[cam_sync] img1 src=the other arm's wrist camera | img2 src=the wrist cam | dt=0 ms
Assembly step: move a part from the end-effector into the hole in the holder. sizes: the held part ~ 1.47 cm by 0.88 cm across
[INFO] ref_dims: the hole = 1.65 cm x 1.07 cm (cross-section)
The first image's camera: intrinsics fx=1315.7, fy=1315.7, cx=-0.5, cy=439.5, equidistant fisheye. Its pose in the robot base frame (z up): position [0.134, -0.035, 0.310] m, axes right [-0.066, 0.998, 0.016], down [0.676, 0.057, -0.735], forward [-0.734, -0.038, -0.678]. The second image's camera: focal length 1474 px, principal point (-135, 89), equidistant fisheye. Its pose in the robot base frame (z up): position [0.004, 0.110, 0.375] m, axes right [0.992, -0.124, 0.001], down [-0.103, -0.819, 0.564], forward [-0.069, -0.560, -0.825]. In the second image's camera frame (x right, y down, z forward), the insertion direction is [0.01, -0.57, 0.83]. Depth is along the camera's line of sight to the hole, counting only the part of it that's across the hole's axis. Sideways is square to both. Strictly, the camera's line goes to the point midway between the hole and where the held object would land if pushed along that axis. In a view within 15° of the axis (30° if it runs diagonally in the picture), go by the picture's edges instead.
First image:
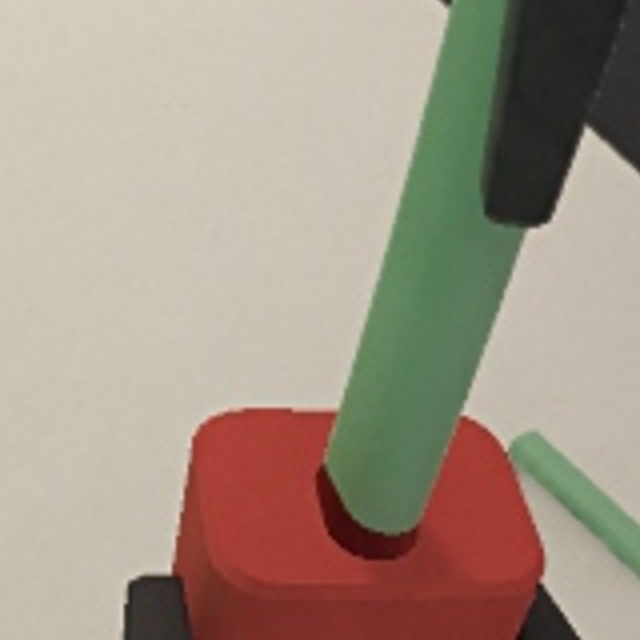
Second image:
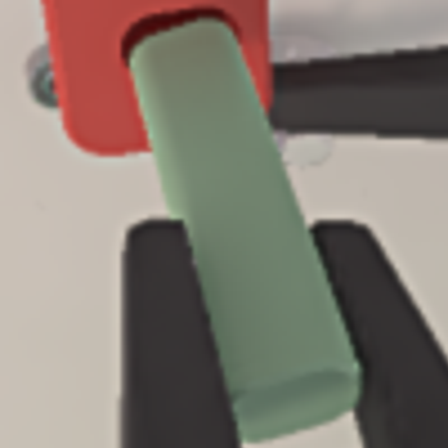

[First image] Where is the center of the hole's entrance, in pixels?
(366, 505)

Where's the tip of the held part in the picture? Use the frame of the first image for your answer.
(371, 489)

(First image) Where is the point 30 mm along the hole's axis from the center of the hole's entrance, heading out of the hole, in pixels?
(426, 283)

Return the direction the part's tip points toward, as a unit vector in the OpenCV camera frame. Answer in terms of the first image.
[-0.07, 0.74, 0.67]

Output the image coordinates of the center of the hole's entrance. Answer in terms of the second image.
(180, 43)

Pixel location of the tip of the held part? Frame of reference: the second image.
(182, 53)

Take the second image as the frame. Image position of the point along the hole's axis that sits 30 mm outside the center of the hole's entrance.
(221, 180)

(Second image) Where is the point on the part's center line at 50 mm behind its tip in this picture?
(258, 291)

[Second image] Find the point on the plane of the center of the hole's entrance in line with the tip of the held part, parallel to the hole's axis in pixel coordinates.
(179, 43)

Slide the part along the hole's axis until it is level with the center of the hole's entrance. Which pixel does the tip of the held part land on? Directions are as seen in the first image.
(366, 505)

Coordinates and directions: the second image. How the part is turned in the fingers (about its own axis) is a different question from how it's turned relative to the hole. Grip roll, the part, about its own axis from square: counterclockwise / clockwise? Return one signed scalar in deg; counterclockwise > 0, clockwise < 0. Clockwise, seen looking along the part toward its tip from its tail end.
+23

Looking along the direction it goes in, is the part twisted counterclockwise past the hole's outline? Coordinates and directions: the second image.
Yes.

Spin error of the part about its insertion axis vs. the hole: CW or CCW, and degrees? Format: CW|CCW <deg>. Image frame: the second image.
CCW 10

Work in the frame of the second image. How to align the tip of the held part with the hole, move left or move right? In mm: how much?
right, 0.1 mm

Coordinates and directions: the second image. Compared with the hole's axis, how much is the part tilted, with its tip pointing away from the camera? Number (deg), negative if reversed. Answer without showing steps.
+3

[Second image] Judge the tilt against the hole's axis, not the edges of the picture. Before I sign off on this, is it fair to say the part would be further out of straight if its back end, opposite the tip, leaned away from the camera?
No

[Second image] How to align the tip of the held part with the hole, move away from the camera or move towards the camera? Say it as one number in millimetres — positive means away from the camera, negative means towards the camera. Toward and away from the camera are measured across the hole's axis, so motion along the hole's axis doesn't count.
+0.1
